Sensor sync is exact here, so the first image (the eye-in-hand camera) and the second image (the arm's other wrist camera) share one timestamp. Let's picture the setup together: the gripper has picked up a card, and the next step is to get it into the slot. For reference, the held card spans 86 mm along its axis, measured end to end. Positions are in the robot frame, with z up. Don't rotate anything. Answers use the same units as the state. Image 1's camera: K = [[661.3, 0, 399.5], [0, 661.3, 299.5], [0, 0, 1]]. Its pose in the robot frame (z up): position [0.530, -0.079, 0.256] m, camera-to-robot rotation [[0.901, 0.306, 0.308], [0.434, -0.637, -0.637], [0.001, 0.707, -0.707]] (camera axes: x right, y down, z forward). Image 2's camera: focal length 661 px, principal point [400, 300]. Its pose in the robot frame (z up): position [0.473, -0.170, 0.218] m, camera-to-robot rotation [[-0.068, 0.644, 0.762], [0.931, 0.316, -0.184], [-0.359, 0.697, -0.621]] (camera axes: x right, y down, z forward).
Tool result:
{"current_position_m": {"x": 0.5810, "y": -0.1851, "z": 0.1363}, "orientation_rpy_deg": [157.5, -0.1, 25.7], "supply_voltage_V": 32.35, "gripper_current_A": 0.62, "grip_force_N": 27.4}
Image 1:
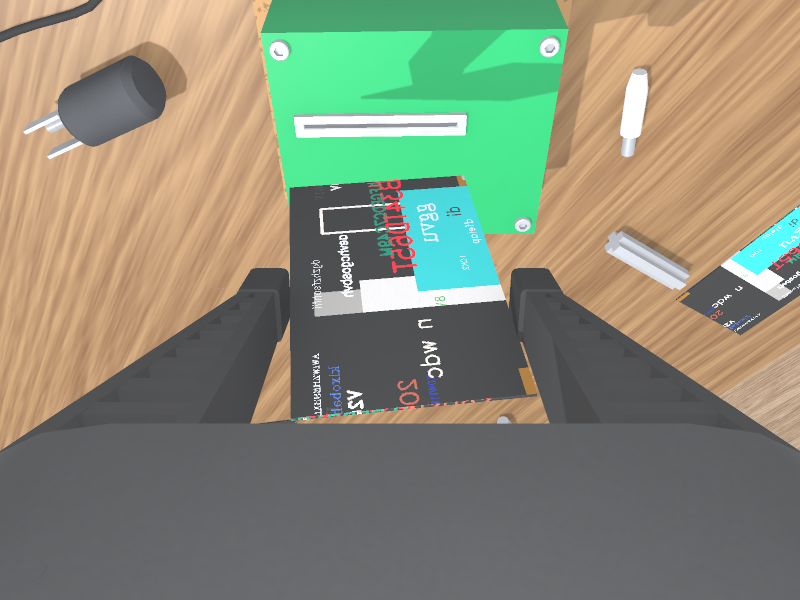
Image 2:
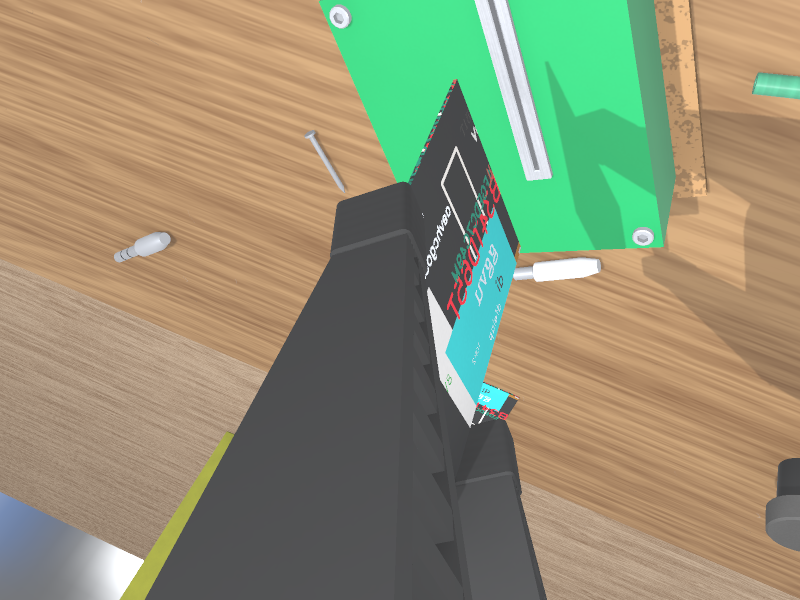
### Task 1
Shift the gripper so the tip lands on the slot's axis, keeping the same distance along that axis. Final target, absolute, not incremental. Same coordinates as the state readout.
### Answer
{"x": 0.5830, "y": -0.1893, "z": 0.1363}
